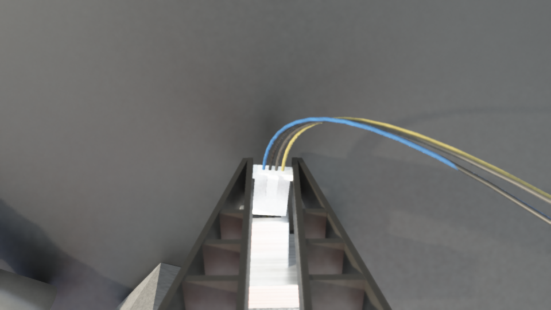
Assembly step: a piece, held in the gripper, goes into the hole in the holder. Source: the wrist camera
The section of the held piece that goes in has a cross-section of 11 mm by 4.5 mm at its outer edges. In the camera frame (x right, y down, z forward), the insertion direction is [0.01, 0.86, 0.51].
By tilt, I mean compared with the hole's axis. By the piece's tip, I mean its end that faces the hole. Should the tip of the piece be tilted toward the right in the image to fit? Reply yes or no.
yes
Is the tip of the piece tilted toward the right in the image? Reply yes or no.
no
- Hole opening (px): (263, 213)
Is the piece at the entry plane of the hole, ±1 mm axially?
Yes
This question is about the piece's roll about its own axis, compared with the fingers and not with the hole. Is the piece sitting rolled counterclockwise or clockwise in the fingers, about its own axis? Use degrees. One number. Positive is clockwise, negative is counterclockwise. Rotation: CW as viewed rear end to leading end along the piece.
0
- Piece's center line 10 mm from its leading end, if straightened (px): (268, 186)
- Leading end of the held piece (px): (268, 211)
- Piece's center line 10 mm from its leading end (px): (271, 186)
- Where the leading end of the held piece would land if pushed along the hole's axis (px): (268, 213)
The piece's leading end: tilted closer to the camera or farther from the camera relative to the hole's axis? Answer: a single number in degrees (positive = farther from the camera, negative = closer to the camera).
-2
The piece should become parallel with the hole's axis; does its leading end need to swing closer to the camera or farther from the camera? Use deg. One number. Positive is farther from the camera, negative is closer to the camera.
2
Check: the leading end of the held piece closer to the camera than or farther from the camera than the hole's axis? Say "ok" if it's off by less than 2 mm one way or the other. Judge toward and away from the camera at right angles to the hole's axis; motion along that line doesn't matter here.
ok
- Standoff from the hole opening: 0.7 mm
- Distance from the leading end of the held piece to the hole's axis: 1.7 mm
